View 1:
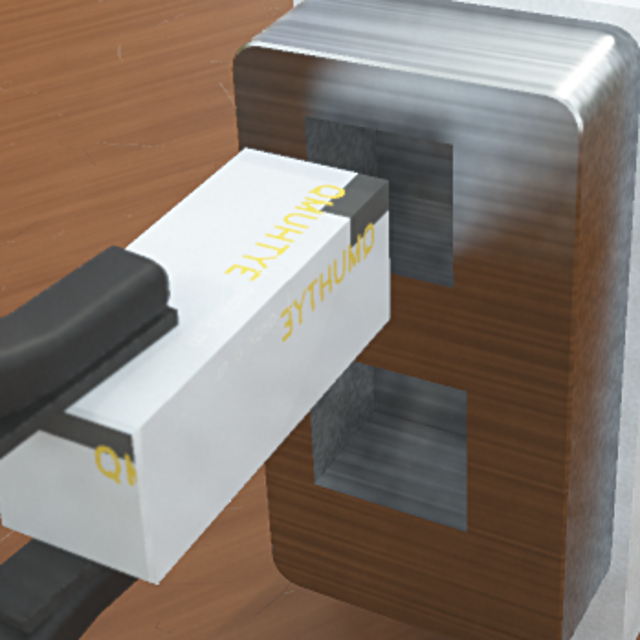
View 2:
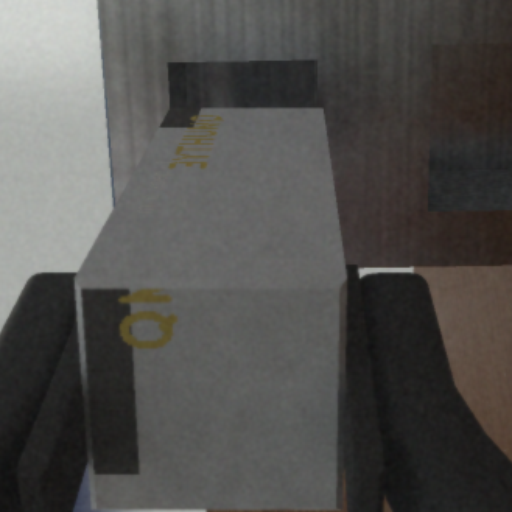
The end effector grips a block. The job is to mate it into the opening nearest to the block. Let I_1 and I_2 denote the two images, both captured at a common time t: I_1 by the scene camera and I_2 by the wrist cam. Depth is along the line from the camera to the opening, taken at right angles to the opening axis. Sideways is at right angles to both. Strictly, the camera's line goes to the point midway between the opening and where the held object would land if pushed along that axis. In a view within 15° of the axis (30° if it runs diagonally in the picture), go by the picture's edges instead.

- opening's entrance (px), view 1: (379, 202)
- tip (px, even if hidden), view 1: (320, 231)
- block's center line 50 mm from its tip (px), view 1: (107, 439)
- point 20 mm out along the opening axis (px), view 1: (309, 272)
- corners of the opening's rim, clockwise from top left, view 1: (304, 116), (452, 144), (453, 288), (312, 254)
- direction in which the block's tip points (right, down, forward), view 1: [0.50, -0.47, 0.73]
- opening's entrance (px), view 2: (244, 133)
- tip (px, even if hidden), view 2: (247, 179)
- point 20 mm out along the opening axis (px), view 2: (236, 173)
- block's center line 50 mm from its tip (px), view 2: (221, 352)
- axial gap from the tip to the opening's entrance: 9.1 mm
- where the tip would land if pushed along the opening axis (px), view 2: (250, 161)
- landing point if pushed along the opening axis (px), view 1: (351, 201)

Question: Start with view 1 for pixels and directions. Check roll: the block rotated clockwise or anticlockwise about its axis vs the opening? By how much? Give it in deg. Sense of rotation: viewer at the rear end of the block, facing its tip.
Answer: clockwise, 1°

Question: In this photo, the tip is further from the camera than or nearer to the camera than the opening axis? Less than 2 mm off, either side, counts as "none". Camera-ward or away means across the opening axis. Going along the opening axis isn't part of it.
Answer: further

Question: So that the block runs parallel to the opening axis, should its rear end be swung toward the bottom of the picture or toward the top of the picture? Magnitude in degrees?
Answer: 0°

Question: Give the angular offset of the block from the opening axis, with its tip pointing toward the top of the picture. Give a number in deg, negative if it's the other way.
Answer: 0
